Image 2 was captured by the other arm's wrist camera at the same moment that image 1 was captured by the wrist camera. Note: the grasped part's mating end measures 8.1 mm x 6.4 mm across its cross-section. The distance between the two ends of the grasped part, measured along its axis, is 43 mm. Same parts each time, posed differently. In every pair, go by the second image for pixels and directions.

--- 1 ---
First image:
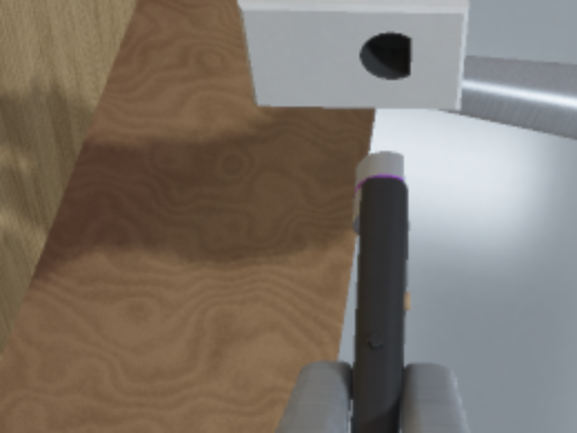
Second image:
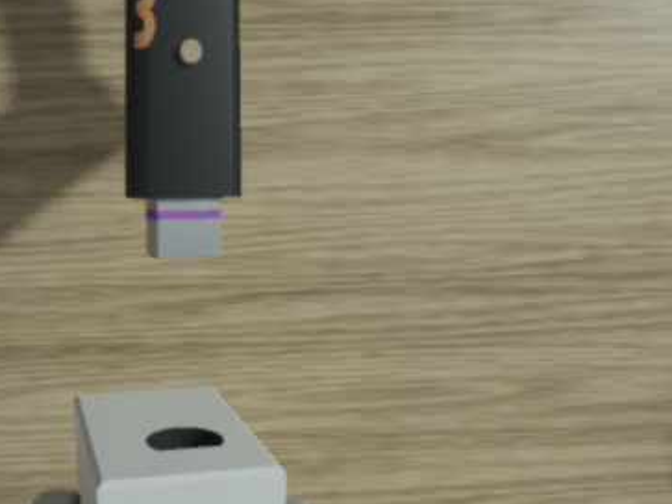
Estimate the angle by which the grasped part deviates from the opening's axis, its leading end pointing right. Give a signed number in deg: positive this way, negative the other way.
0

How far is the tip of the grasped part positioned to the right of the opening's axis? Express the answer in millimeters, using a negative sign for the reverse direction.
0

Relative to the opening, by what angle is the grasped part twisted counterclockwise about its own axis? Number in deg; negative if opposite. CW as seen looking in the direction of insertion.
+2

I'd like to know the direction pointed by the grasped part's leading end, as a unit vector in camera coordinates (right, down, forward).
[0.00, 0.96, 0.28]

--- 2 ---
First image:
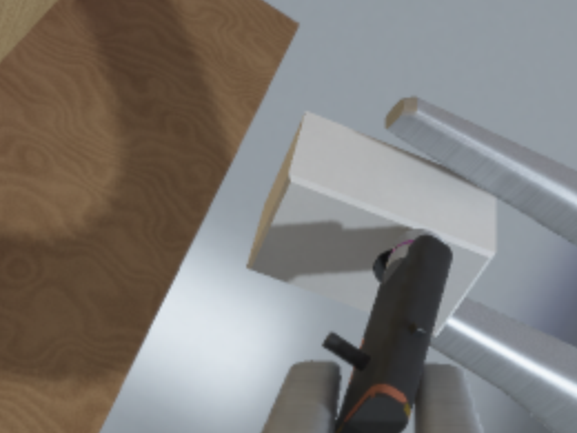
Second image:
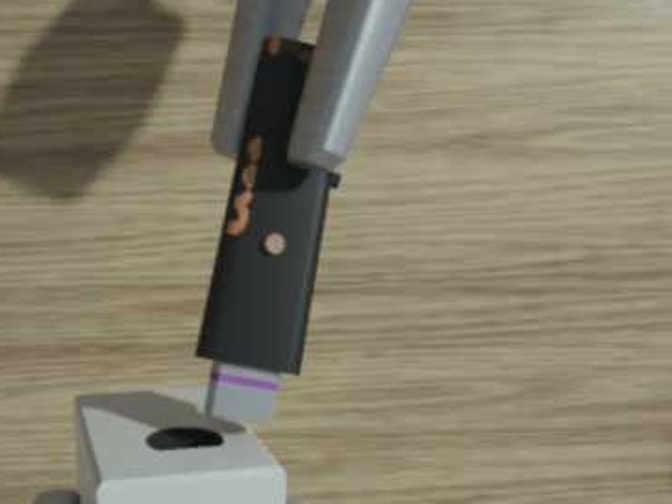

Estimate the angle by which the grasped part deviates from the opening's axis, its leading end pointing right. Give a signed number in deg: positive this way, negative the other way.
-10

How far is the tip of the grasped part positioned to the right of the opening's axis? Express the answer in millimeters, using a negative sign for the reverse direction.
+6

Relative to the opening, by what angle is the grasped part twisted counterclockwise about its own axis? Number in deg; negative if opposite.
-9

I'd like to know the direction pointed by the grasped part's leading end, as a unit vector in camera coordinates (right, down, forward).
[-0.18, 0.98, 0.06]

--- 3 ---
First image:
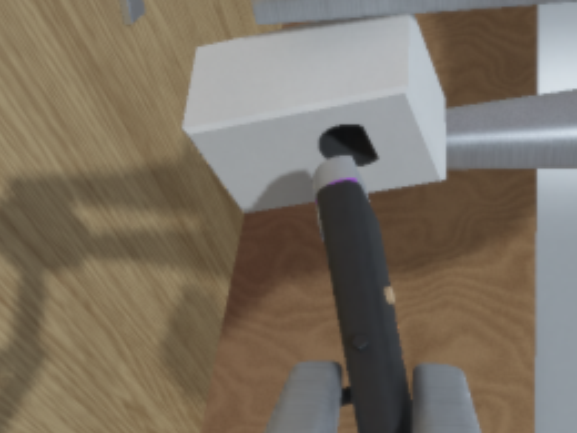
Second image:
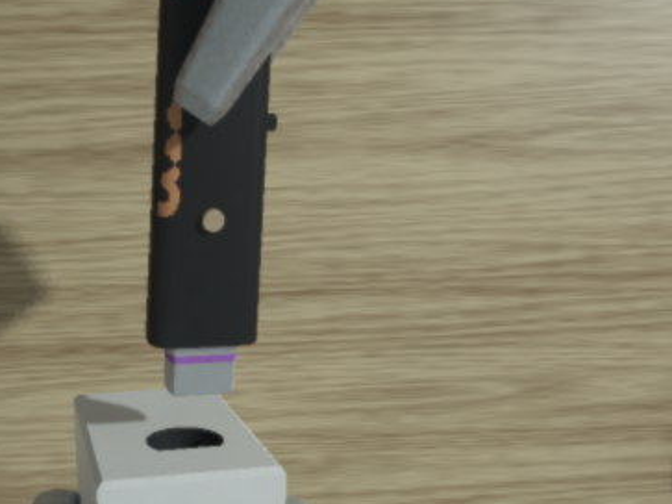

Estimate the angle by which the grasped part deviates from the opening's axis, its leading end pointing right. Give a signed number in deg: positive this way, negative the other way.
-2

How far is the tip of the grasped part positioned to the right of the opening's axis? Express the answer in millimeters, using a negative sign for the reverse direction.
+2

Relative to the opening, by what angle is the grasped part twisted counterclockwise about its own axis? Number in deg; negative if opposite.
-2

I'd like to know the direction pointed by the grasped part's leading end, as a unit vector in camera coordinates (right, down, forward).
[-0.04, 0.89, 0.46]

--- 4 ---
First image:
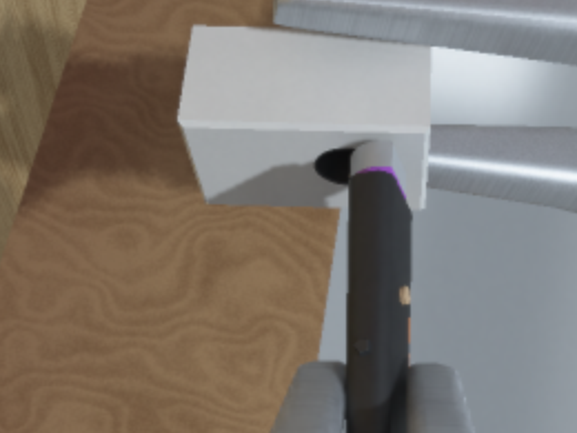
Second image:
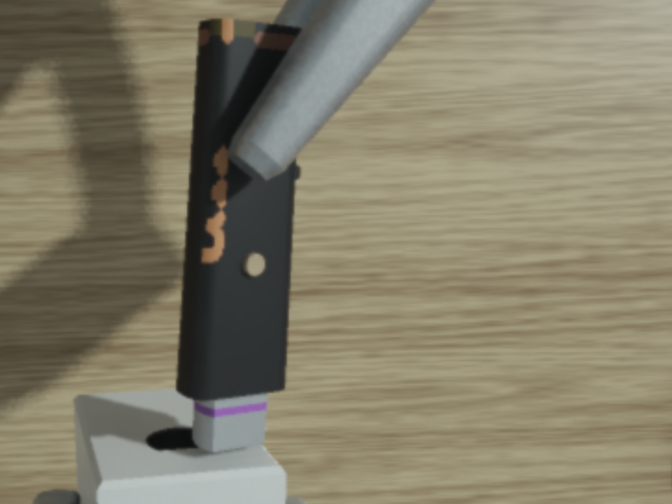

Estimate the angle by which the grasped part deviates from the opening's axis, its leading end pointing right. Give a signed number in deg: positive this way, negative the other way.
-2

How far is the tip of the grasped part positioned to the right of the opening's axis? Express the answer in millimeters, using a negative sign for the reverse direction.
+5

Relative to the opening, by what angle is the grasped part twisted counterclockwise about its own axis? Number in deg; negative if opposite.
+16

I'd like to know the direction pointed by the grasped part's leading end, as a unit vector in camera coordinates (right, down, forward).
[-0.04, 0.95, 0.30]
